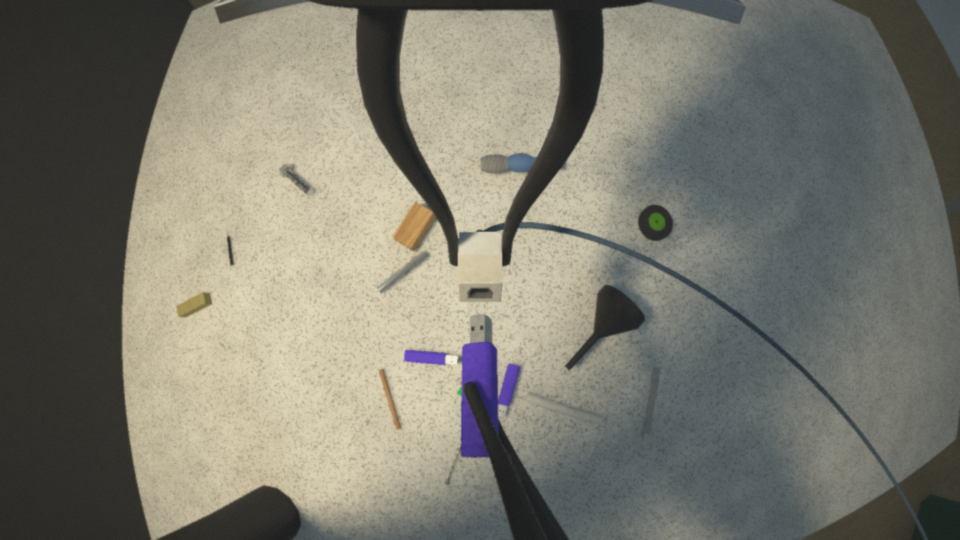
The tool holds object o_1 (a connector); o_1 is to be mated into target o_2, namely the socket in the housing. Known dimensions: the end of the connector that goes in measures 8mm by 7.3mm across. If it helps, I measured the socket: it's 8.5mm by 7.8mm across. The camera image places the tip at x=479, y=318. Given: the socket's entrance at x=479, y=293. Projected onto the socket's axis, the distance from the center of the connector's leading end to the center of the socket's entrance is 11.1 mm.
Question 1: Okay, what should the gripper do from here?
Twist the connector 16 degrees clockwise, as seen from its tail end. Then push it straight in.

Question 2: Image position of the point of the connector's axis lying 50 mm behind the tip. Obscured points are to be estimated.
x=479, y=447

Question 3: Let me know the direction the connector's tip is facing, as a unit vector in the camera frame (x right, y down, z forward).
[0.00, -0.86, 0.51]

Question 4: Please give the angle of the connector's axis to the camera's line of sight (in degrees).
66 degrees

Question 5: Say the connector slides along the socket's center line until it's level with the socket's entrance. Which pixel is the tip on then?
x=479, y=293
